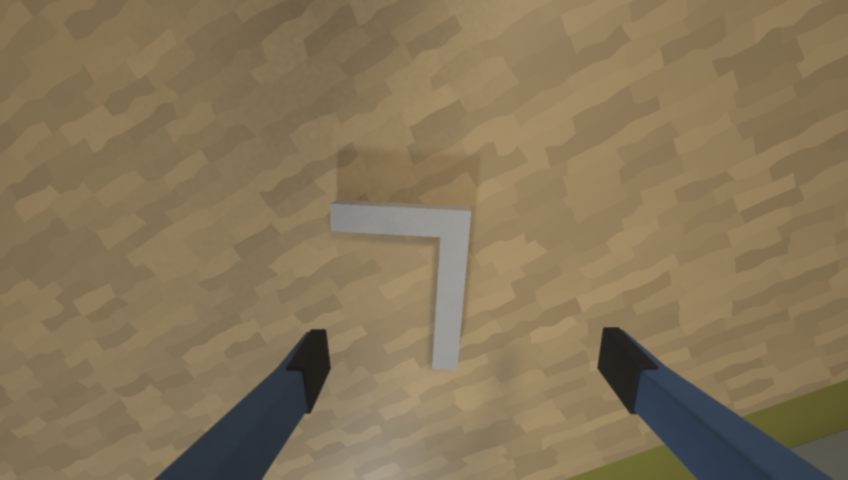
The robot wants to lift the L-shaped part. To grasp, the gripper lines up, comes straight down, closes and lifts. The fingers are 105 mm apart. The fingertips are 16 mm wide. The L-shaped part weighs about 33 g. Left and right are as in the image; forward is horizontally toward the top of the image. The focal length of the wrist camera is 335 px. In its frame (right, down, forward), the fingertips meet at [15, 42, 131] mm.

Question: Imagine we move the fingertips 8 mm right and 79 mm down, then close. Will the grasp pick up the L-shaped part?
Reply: Yes
